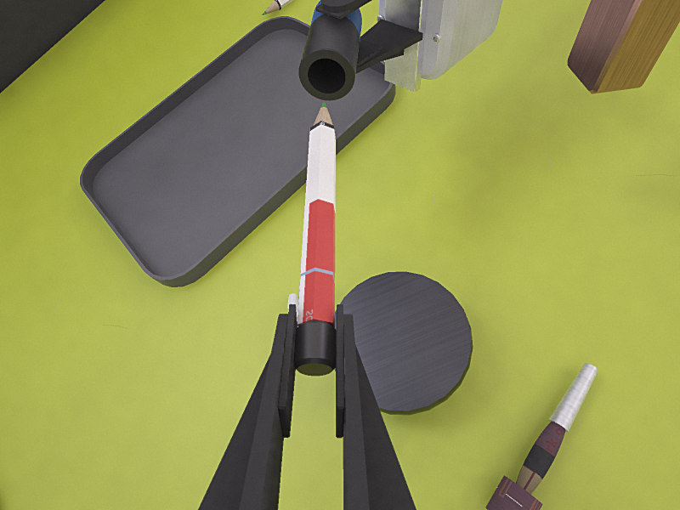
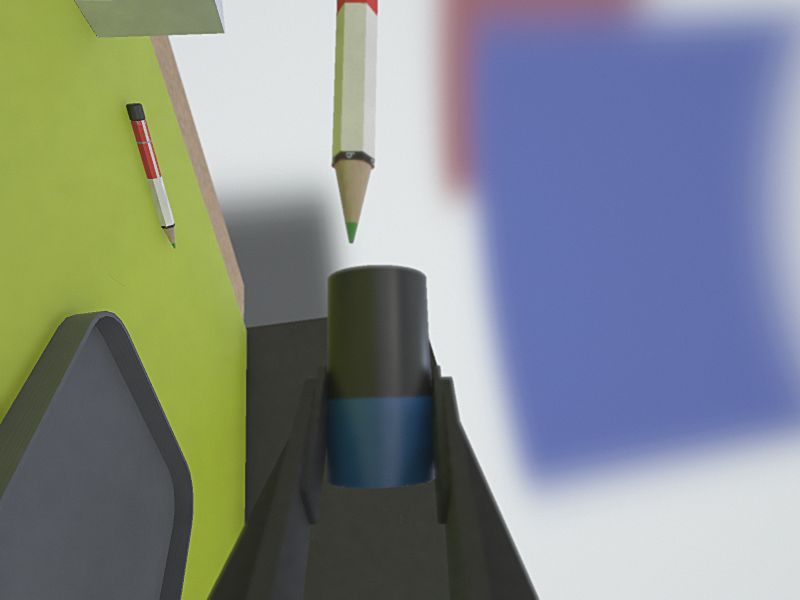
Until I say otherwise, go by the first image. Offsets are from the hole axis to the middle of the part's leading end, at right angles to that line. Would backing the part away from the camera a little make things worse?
Yes
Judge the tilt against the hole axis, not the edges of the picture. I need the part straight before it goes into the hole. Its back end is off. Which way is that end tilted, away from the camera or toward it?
Toward the camera.
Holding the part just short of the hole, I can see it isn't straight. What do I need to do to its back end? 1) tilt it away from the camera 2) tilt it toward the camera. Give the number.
1
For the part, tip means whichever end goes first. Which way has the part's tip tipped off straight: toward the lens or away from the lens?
Away from the lens, by 4.0°.
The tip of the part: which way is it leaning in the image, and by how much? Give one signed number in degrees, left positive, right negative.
5.0°
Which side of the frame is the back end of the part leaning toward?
Right
